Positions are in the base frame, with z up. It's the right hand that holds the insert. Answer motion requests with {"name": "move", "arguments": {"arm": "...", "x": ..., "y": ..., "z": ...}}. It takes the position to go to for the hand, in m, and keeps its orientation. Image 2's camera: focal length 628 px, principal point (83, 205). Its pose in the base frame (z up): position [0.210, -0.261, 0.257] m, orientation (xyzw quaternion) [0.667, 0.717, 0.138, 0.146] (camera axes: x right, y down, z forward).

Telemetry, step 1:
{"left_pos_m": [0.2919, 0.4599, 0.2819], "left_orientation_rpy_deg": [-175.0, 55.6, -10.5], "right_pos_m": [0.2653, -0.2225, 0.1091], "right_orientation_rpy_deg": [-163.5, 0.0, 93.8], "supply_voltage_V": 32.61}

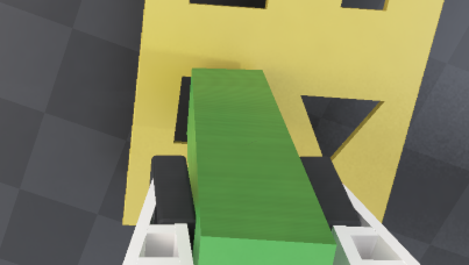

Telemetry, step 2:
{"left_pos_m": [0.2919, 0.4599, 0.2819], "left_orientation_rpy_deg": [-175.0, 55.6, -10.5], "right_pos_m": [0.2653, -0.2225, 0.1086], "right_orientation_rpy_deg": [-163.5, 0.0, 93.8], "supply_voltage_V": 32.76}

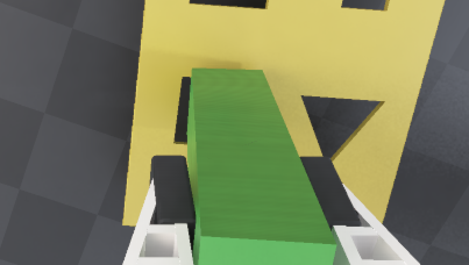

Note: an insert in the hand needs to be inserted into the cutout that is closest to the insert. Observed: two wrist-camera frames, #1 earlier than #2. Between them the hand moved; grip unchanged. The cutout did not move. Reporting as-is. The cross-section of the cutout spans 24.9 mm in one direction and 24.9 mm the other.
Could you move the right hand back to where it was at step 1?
{"name": "move", "arguments": {"arm": "right", "x": 0.2653, "y": -0.2225, "z": 0.1091}}
